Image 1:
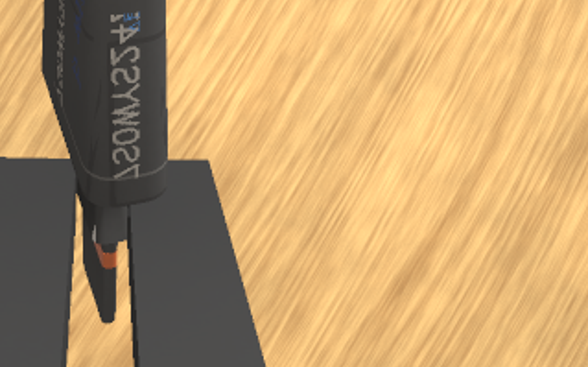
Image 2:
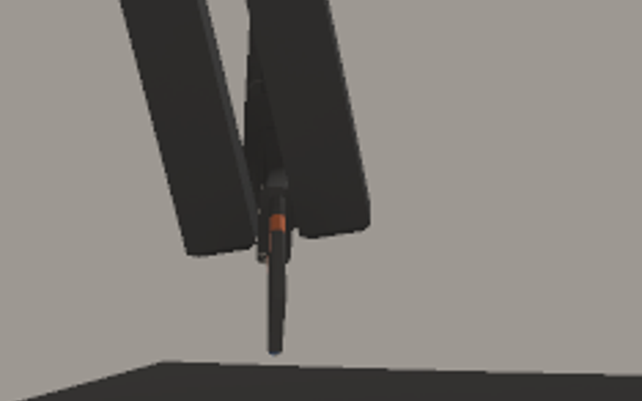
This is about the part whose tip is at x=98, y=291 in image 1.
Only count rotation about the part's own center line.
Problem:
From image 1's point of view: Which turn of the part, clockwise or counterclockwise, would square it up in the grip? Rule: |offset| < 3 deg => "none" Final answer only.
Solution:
clockwise
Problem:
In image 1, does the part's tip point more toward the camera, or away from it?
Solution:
away
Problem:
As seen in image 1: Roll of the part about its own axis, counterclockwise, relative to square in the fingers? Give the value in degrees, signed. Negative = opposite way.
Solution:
+15
